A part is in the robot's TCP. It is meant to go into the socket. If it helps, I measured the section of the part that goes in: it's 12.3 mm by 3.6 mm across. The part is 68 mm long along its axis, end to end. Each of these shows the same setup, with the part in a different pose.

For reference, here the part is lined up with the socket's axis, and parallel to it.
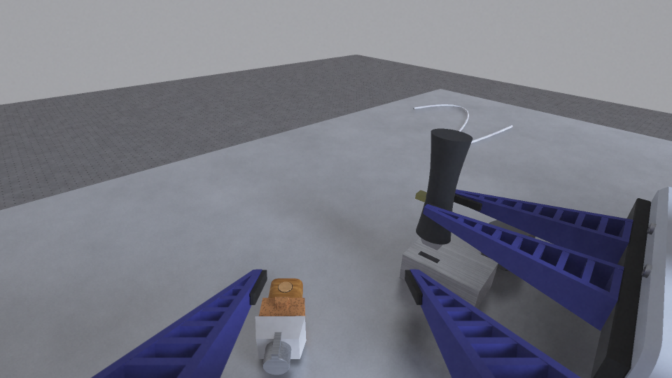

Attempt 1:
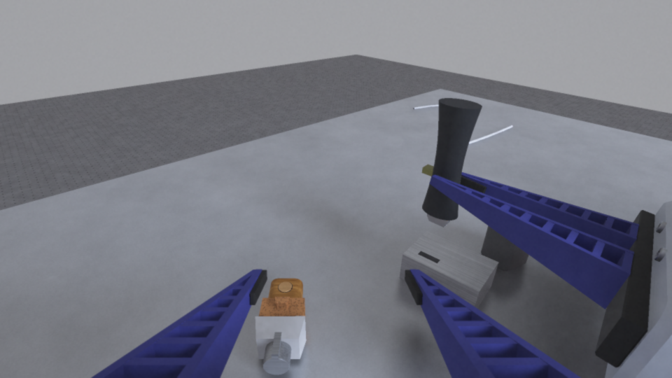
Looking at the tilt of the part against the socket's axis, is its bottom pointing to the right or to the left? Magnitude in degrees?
0°

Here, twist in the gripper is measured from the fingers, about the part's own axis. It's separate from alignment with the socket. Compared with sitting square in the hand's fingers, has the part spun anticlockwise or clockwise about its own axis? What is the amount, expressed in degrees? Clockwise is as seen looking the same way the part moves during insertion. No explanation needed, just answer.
0°

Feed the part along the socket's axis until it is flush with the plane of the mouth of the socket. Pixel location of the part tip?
(431, 255)

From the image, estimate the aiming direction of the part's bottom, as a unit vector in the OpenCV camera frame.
[-0.01, 0.87, 0.49]

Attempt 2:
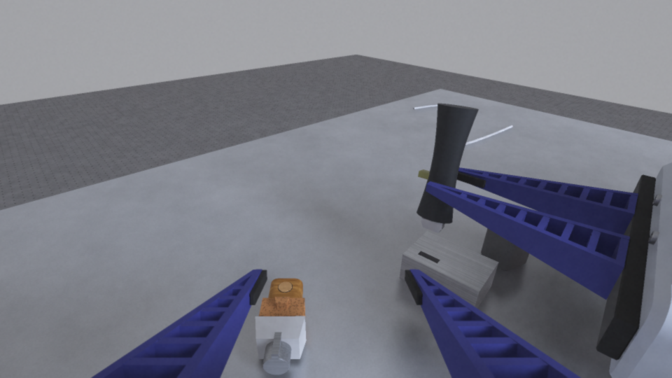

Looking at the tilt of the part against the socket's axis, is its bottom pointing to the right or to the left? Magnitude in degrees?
2° left

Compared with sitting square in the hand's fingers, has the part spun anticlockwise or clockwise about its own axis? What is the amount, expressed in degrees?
0°

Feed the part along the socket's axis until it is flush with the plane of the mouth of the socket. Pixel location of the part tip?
(426, 257)

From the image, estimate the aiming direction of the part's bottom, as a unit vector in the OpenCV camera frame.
[-0.10, 0.94, 0.33]

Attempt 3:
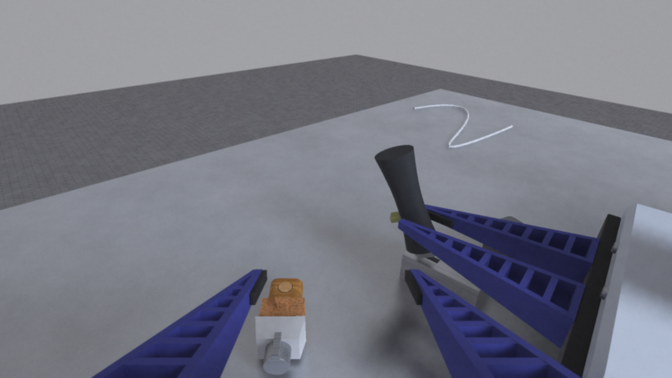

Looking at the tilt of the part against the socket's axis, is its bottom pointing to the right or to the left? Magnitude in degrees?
21° right

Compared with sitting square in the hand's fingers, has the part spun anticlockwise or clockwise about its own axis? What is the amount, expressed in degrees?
22° anticlockwise

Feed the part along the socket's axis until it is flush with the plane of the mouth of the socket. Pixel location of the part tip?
(426, 259)

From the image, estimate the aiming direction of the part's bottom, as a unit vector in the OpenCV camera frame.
[0.35, 0.84, 0.41]

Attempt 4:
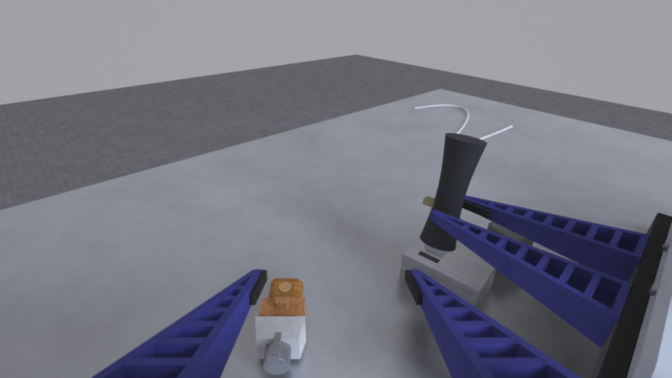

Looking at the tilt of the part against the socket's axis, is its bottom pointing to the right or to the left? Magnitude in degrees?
4° left

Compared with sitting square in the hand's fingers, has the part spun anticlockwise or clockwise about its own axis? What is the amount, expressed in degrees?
9° anticlockwise

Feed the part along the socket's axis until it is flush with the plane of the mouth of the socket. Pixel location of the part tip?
(432, 263)

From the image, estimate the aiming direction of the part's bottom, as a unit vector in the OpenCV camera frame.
[-0.12, 0.91, 0.40]

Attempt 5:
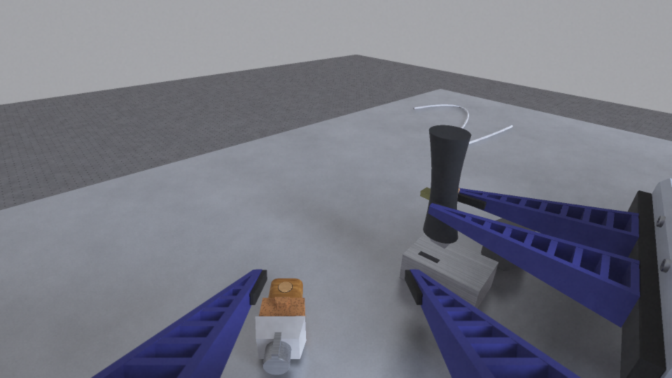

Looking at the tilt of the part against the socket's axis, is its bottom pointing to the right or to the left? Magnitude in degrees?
4° right

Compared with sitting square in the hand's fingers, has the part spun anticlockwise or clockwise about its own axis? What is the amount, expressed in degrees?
13° clockwise

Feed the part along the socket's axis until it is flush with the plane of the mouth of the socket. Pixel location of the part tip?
(435, 260)

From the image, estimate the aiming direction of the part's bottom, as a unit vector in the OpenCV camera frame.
[0.08, 0.84, 0.53]

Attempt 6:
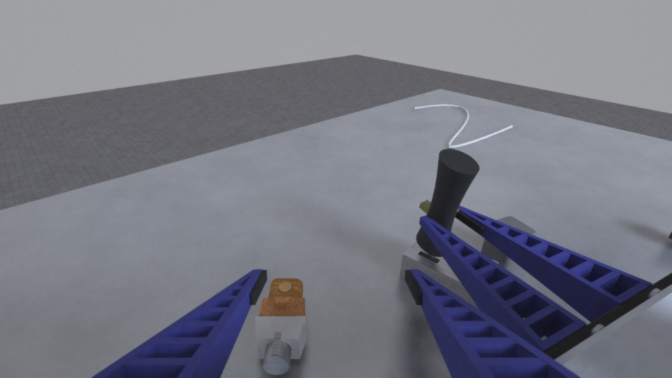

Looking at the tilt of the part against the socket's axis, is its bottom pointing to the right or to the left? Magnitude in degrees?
5° left

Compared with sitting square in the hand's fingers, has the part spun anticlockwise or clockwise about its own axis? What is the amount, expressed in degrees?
8° anticlockwise

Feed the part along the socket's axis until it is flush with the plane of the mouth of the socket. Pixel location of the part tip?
(428, 255)

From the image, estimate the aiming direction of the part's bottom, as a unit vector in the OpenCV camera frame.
[-0.03, 0.73, 0.68]

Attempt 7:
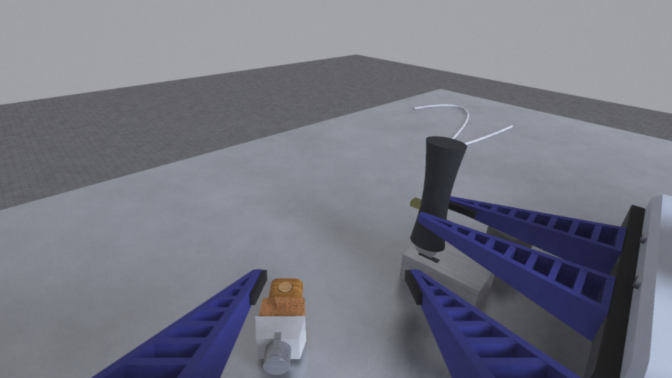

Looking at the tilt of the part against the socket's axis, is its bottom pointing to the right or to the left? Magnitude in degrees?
1° left

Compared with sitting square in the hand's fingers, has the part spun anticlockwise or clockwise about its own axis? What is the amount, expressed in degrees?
0°

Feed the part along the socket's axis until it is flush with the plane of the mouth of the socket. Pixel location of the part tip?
(424, 259)

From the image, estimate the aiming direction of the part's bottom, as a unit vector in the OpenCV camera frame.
[-0.03, 0.88, 0.47]
